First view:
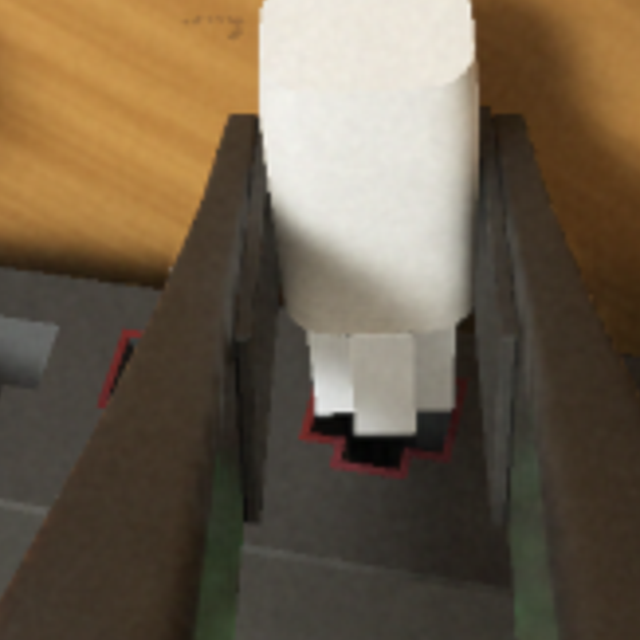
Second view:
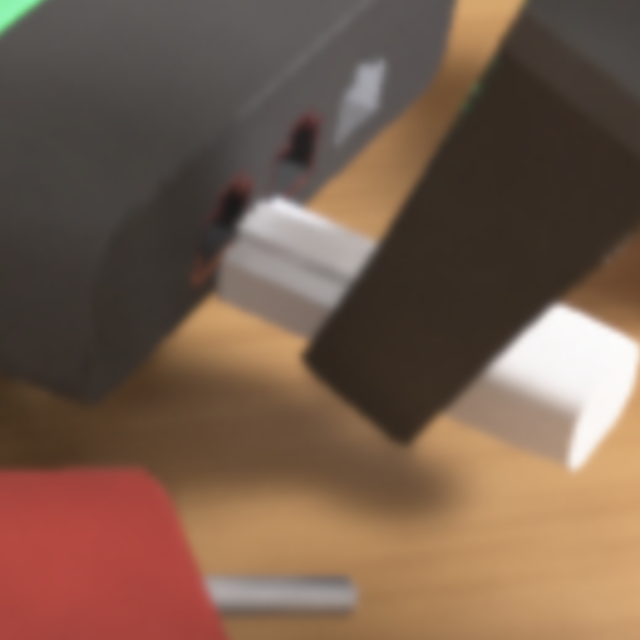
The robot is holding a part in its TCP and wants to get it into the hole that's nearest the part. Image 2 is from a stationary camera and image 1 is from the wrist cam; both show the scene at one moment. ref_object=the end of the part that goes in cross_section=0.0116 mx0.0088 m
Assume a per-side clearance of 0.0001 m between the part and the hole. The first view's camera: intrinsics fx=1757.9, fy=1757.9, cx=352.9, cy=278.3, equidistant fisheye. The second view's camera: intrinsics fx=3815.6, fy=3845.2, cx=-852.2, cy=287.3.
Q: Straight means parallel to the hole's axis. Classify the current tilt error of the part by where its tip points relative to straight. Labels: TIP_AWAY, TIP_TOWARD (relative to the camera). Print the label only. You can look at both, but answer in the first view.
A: TIP_TOWARD
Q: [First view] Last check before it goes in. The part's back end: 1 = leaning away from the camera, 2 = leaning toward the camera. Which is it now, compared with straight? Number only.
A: 1
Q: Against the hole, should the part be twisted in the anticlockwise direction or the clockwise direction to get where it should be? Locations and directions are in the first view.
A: clockwise
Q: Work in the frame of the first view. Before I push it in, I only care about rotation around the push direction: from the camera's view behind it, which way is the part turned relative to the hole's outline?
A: Counterclockwise
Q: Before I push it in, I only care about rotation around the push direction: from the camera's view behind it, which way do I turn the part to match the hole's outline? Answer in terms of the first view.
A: Clockwise
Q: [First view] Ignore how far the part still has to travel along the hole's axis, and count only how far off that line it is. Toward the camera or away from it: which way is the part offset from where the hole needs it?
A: Away
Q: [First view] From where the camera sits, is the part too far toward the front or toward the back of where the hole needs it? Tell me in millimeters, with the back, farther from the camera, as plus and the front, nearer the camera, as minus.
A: +1 mm
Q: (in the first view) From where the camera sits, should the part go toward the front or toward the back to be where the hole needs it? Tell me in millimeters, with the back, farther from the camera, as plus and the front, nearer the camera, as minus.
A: -1 mm
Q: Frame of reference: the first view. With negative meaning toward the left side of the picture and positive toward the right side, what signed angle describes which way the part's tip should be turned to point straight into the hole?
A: +4°
